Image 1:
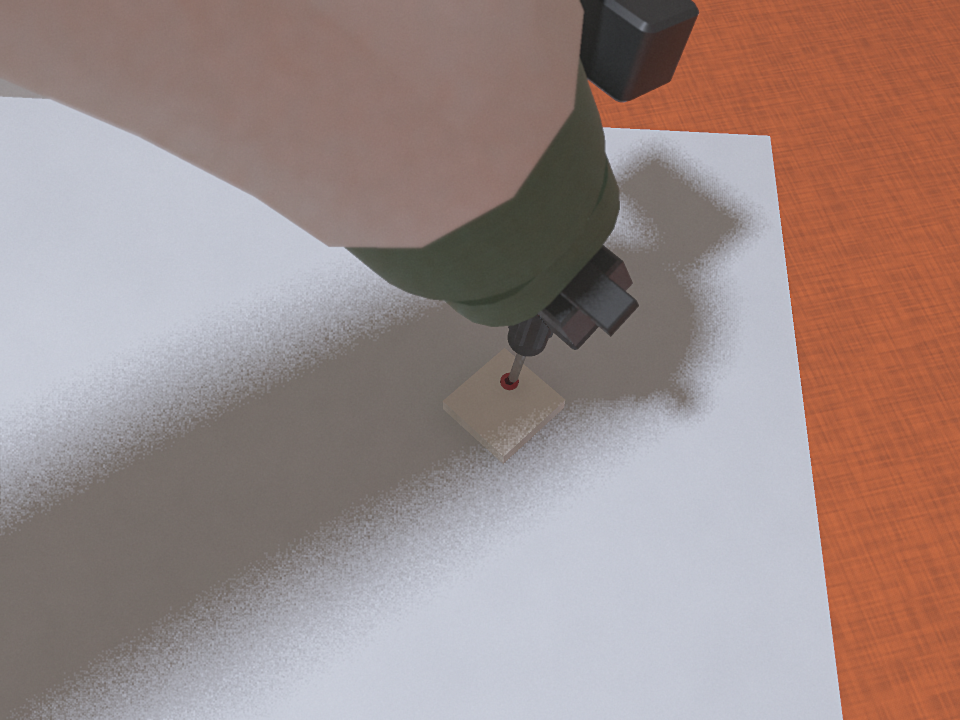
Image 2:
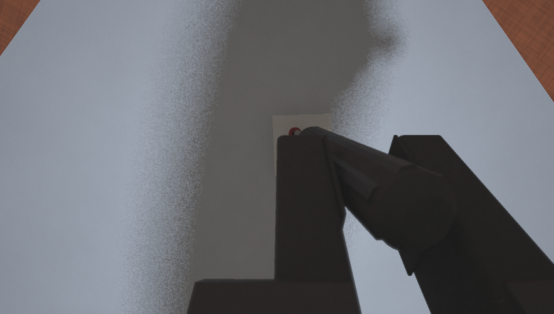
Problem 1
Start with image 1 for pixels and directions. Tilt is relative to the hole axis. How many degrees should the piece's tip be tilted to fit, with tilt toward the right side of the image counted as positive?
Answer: 6.6°
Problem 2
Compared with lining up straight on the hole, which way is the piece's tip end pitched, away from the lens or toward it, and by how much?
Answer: Away from the lens, 3.8°
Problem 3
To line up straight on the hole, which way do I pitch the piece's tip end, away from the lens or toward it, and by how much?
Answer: Toward the lens, 3.8°
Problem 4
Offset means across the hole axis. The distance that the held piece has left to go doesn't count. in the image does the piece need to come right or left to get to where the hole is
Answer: left
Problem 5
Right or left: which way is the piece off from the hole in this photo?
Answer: It's off to the right.
